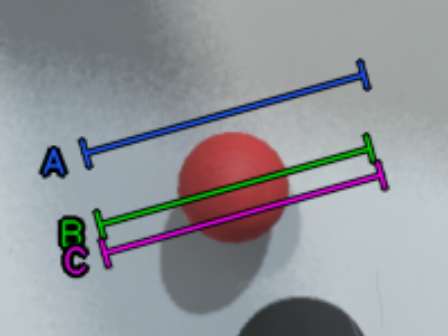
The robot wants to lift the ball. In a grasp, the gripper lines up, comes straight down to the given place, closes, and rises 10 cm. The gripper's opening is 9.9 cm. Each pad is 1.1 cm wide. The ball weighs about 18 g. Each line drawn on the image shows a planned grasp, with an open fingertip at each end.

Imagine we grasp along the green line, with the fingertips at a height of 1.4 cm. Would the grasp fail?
No.
